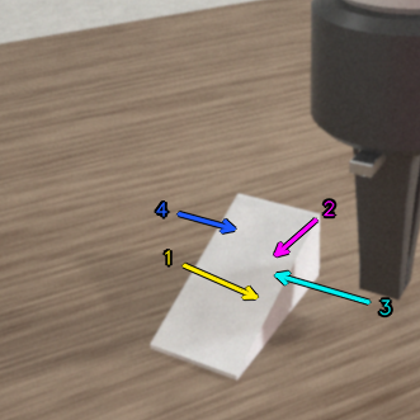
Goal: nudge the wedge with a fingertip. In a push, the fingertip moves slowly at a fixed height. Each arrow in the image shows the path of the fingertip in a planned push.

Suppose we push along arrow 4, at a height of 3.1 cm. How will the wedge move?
It slides, and turns clockwise by about 10° (seen from above).
